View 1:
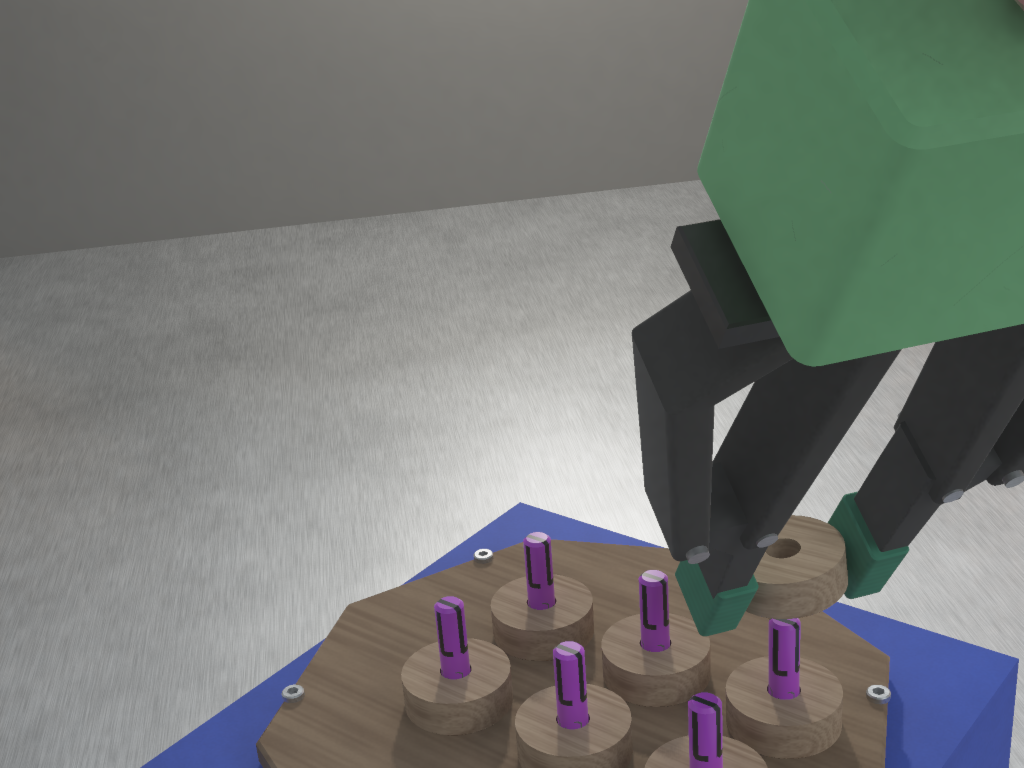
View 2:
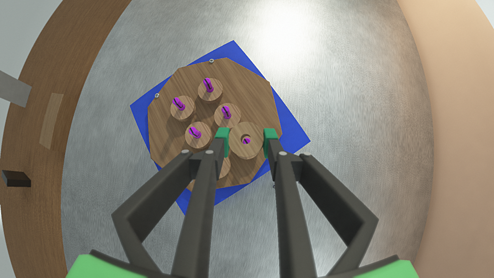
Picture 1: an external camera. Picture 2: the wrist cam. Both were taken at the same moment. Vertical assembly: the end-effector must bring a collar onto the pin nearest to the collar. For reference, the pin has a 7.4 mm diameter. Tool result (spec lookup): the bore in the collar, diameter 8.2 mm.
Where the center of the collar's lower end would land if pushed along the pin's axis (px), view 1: (786, 620)
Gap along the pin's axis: 10.4 mm

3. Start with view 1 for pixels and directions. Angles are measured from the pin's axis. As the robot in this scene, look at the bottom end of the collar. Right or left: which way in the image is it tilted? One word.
right

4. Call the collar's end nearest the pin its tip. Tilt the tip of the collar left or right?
Left
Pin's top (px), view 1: (784, 619)
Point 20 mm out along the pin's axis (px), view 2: (247, 138)
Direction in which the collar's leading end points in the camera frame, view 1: [0.18, 0.88, 0.44]
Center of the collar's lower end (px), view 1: (786, 583)
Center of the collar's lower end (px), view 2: (247, 140)
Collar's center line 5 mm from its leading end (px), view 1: (784, 565)
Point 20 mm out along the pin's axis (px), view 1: (785, 546)
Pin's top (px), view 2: (246, 141)

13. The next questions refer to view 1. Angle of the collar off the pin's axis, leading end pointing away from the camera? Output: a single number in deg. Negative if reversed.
3

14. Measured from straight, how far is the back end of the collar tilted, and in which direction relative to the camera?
3°, toward the camera

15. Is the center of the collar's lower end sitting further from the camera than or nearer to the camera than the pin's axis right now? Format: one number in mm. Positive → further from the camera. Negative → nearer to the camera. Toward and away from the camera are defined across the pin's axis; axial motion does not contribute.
-0.6
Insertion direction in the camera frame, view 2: [-0.01, 0.17, 0.99]
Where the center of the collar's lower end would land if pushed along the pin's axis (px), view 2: (246, 142)
